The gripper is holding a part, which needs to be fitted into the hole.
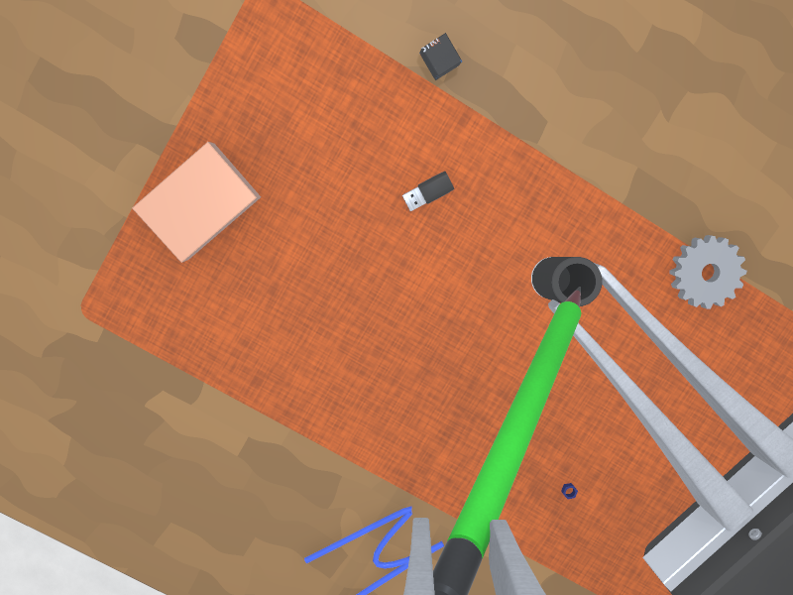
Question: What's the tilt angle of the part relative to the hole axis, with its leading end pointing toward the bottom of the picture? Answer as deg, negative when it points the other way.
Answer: -24
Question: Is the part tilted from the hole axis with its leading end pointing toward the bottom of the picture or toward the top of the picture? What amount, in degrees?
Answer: up, 24°
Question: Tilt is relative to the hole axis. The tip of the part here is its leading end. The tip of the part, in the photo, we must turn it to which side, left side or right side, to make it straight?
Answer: left
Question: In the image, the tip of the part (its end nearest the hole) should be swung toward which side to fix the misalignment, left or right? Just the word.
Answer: left
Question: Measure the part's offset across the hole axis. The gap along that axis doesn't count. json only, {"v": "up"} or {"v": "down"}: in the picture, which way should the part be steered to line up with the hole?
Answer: {"v": "up"}
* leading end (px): (579, 287)
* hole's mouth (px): (577, 281)
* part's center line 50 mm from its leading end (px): (549, 356)
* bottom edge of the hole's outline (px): (576, 300)
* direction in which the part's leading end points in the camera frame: [0.40, -0.45, 0.79]
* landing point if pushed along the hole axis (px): (571, 285)
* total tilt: 34°
